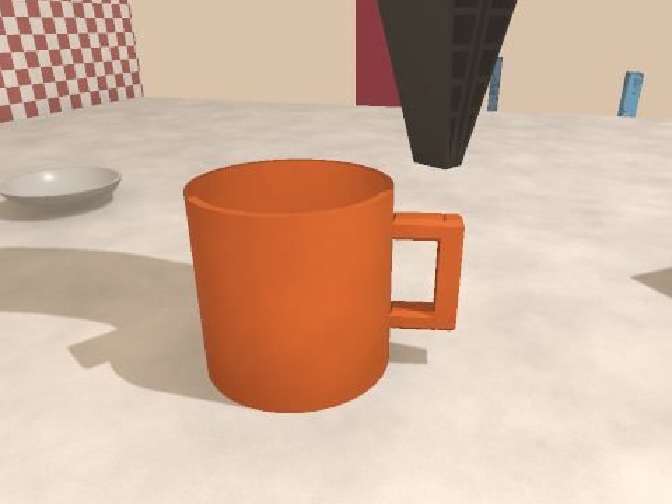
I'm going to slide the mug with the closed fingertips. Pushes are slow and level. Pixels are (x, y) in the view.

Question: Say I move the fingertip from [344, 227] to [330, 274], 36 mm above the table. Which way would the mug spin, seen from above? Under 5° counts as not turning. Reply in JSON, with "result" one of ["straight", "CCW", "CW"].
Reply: {"result": "CW"}
